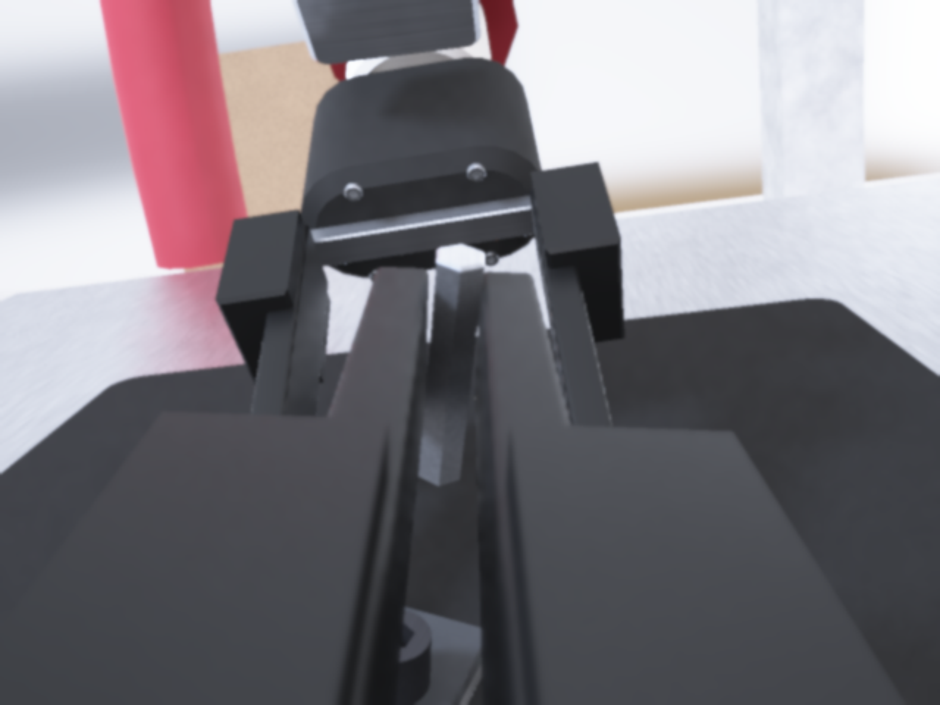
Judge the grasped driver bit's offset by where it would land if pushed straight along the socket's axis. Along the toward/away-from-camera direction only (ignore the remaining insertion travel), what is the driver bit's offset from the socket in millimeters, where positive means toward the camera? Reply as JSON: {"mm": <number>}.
{"mm": -1.3}

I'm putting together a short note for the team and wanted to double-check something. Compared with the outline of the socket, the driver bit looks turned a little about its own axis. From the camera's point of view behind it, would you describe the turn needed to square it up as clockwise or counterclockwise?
Clockwise

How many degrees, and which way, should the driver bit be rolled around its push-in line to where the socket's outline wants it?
21° clockwise.

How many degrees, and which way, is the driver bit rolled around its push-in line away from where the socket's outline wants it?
21° counterclockwise.

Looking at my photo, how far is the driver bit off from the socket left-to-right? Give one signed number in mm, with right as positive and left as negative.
+7.8 mm

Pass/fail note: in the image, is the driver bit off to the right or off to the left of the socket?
Off to the right

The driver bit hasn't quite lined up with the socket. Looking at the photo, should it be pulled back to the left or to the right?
It should be pulled back to the left.

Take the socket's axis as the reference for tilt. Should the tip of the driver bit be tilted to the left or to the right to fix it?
The tip should be tilted to the right.

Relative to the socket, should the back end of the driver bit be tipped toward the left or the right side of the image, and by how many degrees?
Toward the left side, 3 degrees

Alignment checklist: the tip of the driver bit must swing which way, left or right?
right

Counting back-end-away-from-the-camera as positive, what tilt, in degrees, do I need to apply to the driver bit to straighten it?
12 degrees

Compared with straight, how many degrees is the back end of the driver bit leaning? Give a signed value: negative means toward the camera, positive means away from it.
-12°

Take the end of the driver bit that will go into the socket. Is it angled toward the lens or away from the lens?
Away from the lens
